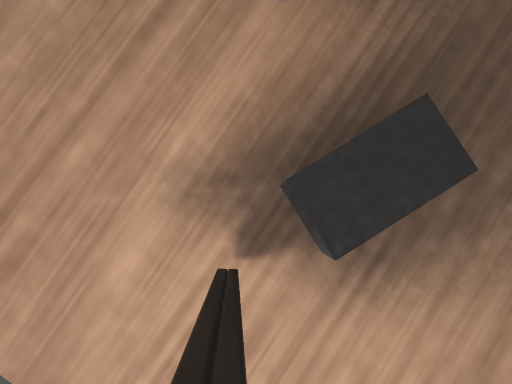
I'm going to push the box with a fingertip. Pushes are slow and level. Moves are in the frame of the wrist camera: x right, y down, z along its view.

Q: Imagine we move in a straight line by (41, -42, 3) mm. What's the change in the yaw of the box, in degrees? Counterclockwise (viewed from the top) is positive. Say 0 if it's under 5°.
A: -17

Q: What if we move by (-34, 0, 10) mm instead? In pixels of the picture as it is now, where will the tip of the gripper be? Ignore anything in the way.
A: (153, 269)

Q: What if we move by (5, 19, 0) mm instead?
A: (239, 324)

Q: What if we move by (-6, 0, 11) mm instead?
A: (216, 269)

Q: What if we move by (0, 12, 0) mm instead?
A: (227, 306)

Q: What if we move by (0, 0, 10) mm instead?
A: (230, 269)

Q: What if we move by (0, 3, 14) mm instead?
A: (230, 274)
